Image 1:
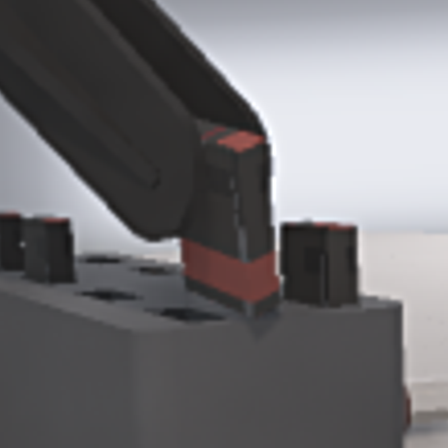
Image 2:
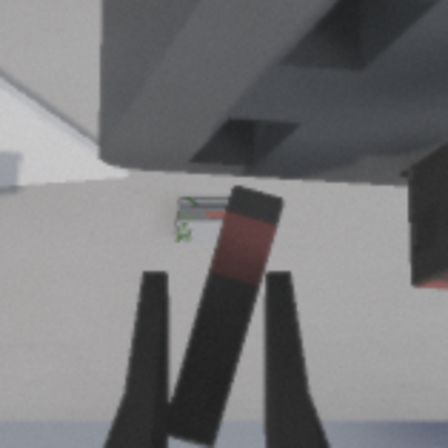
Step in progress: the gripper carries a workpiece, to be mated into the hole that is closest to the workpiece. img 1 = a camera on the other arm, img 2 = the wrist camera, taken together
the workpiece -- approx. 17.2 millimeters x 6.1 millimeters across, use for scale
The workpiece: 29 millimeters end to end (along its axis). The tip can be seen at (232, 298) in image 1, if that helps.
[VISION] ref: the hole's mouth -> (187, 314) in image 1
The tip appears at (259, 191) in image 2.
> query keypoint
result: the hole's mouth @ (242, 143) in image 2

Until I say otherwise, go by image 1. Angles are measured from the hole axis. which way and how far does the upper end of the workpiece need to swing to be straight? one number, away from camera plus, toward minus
+20°

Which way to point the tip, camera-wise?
Toward the camera.

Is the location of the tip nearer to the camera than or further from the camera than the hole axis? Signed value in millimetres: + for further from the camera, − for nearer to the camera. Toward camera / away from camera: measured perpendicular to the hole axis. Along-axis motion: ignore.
-6.0

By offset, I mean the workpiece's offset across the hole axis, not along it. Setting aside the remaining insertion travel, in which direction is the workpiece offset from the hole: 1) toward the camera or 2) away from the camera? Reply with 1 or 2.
1

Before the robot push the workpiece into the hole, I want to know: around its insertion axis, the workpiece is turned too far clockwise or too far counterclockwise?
Too far counterclockwise

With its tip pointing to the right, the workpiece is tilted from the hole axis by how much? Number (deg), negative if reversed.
4

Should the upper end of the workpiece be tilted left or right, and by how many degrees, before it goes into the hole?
Right, 4 degrees
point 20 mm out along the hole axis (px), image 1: (182, 198)
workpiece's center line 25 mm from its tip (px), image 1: (217, 158)
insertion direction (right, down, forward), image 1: [0.05, 0.98, 0.18]
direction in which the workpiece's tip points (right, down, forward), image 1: [0.13, 0.85, 0.50]
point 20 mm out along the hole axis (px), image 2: (243, 320)
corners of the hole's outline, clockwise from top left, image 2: (228, 117), (303, 123), (254, 166), (187, 162)
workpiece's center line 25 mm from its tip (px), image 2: (201, 395)
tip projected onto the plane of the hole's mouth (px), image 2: (259, 165)
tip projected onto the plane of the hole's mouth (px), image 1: (232, 317)
